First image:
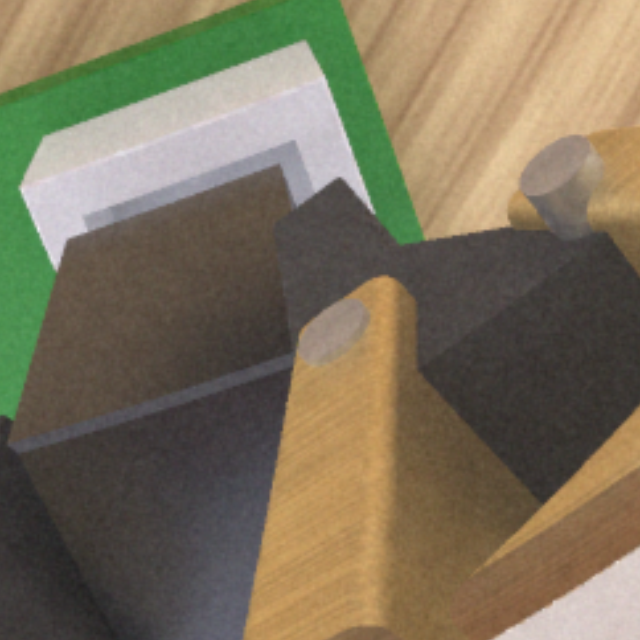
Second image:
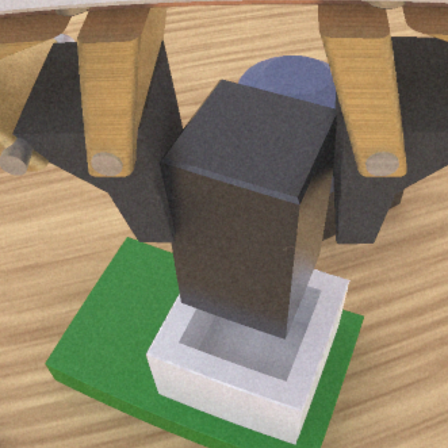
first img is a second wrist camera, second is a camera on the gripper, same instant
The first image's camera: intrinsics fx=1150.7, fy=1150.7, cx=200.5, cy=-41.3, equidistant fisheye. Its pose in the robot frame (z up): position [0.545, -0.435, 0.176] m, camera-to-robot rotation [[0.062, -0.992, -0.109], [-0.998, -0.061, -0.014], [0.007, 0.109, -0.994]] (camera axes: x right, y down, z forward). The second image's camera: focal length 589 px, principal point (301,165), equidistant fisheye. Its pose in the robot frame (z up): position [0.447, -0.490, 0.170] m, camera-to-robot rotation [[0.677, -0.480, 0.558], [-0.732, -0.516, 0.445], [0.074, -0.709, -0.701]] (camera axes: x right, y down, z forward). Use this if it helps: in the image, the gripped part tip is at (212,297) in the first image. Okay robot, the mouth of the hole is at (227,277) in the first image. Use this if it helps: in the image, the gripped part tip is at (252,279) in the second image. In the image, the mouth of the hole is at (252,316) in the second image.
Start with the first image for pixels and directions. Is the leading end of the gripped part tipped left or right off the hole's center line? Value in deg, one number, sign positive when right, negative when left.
0
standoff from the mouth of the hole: 10.7 mm
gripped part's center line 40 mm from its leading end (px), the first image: (222,511)

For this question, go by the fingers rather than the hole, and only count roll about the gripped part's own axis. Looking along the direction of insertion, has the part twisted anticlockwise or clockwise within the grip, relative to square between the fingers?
clockwise

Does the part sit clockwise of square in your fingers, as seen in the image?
Yes
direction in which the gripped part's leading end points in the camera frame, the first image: [-0.01, -0.11, 0.99]

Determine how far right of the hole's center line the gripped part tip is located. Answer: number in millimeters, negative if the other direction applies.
-1.8
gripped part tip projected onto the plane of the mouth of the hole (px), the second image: (252,305)
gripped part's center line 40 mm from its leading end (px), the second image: (255,143)
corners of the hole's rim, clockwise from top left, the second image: (223,258), (321,290), (286,381), (178,342)
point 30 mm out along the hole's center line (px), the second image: (253,234)
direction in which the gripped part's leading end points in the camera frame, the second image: [-0.07, 0.71, 0.70]

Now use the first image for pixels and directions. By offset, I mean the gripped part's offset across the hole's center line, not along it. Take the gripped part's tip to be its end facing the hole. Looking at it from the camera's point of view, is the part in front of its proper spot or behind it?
front

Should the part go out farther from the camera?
Yes
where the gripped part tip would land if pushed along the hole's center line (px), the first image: (210,260)

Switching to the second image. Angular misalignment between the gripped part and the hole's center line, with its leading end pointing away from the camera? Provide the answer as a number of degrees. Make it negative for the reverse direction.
0

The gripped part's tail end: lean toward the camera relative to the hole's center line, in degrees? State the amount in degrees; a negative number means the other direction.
0
